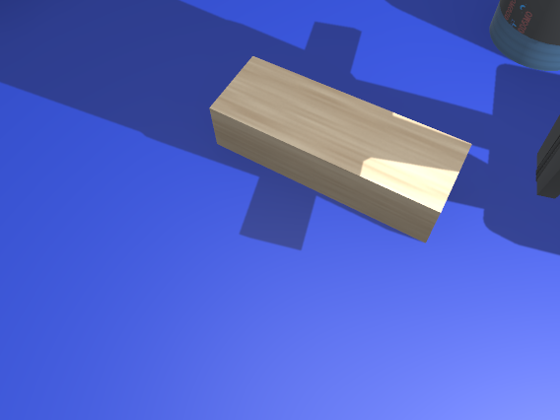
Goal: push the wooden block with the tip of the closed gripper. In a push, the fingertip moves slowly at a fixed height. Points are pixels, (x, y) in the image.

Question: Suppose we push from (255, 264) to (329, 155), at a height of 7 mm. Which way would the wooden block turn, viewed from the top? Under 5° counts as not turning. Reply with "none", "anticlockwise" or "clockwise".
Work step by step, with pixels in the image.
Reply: In the image, it goes mostly up.
The center of mass is at (334, 143). Projected to the push's height, it's at (333, 150).
The push's line passes through the center of mass.
Pushing up, through the center of mass, slides it with almost no turn.
Answer: none
